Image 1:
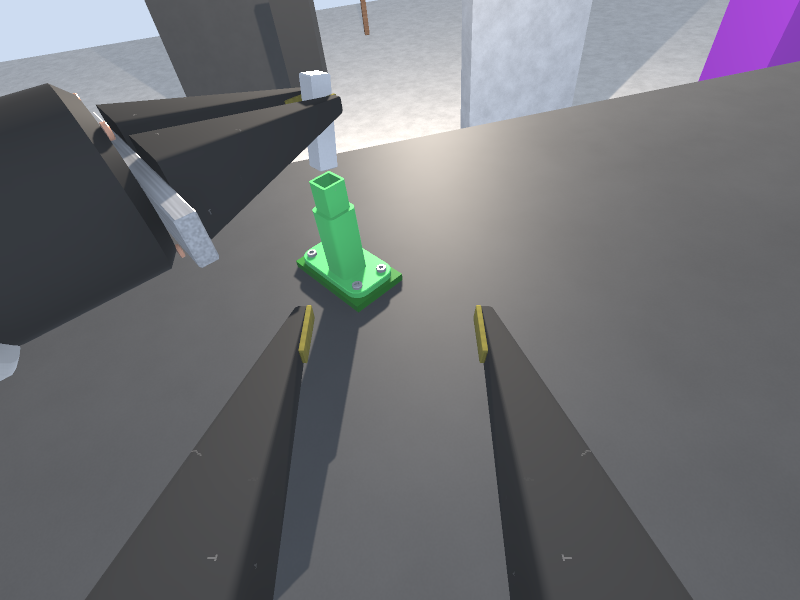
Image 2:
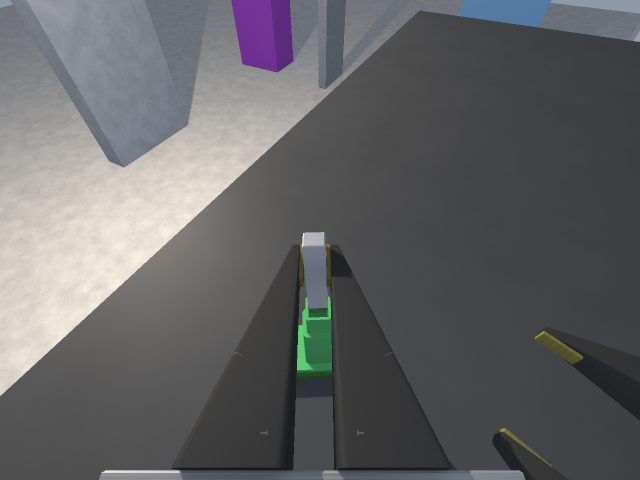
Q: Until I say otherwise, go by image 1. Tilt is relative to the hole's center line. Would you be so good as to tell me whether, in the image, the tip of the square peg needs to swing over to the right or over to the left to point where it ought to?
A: It needs to swing 8° over to the right.

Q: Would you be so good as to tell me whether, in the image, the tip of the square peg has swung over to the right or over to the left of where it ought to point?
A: It has swung 8° over to the left.

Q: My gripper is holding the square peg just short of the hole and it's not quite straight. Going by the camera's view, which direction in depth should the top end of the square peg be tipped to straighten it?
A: Toward the camera
